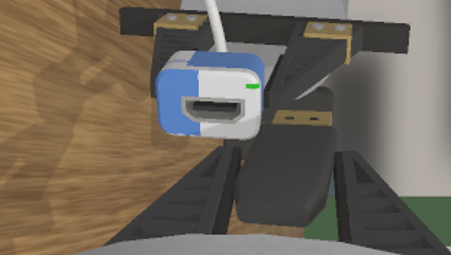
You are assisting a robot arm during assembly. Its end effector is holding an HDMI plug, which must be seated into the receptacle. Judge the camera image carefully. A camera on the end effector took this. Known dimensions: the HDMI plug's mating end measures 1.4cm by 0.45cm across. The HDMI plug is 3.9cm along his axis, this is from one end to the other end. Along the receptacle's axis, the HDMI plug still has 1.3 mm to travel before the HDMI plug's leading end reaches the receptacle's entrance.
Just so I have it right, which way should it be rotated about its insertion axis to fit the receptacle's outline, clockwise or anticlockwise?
Clockwise
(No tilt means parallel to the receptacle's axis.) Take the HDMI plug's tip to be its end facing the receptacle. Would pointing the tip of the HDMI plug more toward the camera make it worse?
Yes
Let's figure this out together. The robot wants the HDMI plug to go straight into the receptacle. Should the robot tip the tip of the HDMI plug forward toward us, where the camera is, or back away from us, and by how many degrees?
Back away from us, 6 degrees.
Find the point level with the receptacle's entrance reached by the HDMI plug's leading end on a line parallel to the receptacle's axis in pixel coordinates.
[305, 116]
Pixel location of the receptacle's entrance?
[213, 110]
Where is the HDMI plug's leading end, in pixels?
[305, 118]
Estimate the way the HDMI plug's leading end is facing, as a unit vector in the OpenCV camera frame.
[0.15, -0.36, 0.92]
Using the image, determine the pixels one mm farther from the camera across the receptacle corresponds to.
3.4
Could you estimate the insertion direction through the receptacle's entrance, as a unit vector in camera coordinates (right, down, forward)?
[-0.01, -0.30, 0.96]
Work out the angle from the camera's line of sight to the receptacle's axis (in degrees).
27°
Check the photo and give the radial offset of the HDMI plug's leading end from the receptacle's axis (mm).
24 mm
